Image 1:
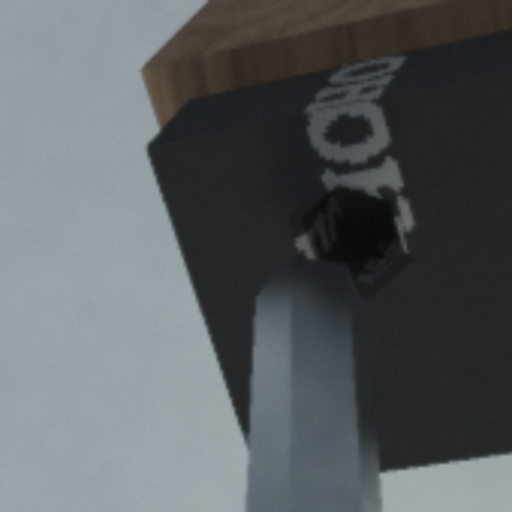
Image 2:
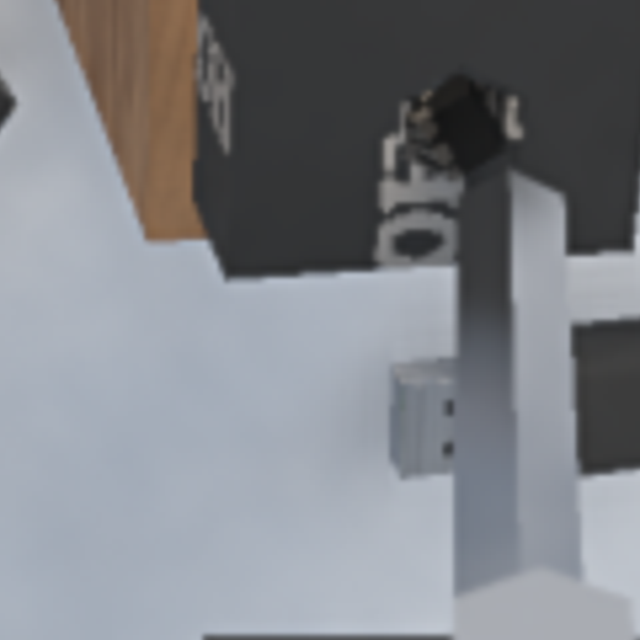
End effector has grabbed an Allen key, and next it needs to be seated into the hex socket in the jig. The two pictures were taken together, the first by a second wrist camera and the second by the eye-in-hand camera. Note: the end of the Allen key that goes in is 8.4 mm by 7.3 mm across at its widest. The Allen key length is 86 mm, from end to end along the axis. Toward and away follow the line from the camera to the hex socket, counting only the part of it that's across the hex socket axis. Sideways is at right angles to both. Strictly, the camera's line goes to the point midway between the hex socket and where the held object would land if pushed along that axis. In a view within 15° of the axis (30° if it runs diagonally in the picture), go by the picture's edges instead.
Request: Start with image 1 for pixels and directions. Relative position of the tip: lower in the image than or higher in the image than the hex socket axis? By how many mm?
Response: 0 mm

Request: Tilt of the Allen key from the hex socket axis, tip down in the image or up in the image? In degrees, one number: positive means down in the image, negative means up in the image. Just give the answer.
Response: 5

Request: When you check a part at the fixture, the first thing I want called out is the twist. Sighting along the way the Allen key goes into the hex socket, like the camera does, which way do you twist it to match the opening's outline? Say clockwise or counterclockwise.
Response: clockwise

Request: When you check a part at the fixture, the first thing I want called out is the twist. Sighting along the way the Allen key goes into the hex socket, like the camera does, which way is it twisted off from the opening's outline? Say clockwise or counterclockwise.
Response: counterclockwise

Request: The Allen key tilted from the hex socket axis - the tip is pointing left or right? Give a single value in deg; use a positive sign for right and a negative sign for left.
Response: -15

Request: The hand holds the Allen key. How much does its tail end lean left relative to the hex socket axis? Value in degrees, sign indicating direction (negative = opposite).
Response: -15

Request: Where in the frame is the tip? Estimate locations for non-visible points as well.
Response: [311, 303]

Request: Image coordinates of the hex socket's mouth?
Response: [350, 238]

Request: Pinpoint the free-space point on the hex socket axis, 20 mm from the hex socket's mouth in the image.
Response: [284, 344]

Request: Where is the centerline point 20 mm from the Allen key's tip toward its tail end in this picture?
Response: [313, 403]

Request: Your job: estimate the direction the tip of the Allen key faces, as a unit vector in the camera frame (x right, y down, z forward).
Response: [-0.01, -0.43, 0.90]

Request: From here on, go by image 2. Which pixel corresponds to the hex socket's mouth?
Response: [459, 134]

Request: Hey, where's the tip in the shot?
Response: [509, 220]

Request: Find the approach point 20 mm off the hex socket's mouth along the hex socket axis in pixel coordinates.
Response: [541, 278]

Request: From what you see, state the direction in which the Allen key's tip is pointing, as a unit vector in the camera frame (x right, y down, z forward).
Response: [-0.02, -0.64, 0.77]

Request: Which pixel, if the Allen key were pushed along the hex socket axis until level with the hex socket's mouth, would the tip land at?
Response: [459, 132]

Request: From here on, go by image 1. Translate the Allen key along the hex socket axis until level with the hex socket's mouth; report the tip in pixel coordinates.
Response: [350, 240]
